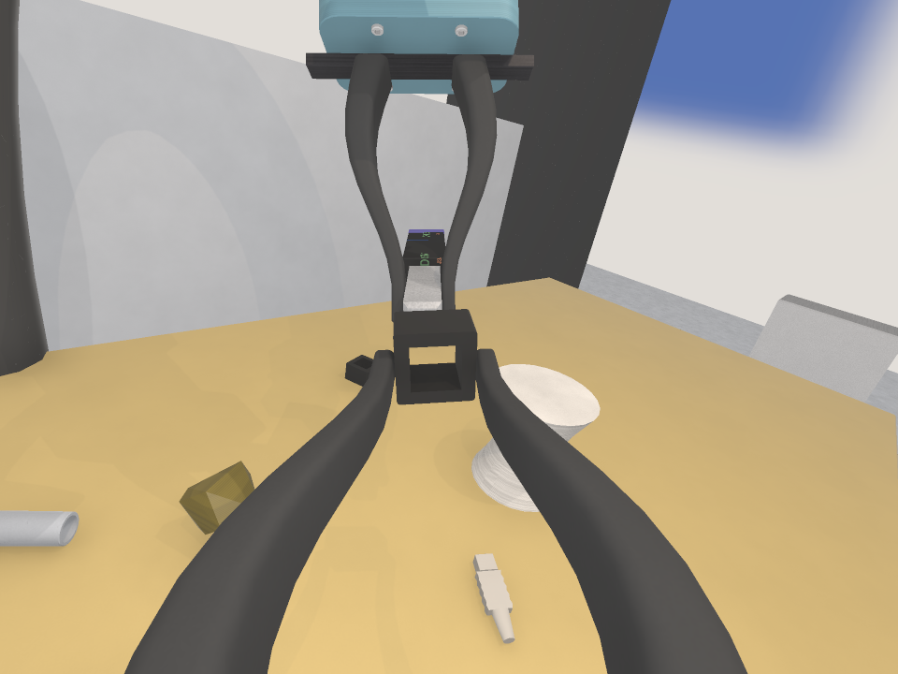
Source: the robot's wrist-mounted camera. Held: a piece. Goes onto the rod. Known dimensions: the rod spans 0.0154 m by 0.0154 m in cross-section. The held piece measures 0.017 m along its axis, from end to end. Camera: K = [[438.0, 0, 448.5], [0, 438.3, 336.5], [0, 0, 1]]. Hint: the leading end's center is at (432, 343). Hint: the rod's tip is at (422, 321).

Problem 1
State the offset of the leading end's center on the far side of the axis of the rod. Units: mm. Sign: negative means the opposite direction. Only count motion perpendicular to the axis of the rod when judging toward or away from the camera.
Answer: -2.7
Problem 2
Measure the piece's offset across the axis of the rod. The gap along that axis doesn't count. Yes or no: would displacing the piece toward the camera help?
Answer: No
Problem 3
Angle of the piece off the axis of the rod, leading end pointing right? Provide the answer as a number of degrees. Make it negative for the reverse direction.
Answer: -4
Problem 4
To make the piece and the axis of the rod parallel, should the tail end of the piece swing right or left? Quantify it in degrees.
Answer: 4° left
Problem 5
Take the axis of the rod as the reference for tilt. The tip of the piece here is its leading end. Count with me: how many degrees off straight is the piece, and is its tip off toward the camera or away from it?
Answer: 3 degrees, toward the camera.
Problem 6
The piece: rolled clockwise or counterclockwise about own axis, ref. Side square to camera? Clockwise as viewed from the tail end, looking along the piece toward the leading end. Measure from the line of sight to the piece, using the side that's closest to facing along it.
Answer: Clockwise
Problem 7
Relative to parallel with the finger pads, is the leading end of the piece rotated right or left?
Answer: Left
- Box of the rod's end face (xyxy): [408, 308, 437, 334]
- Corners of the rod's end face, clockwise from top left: (408, 308), (436, 308), (437, 334), (409, 334)
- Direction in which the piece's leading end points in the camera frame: [-0.11, -0.46, 0.88]
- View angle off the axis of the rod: 23°
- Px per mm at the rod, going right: 2.5
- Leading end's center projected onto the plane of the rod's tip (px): (432, 315)
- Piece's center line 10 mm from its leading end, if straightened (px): (432, 356)
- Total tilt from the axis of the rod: 5°
